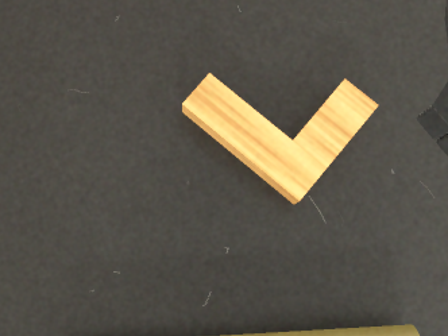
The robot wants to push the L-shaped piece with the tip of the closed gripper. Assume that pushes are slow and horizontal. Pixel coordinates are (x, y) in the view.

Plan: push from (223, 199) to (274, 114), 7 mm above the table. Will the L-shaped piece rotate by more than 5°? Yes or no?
Yes
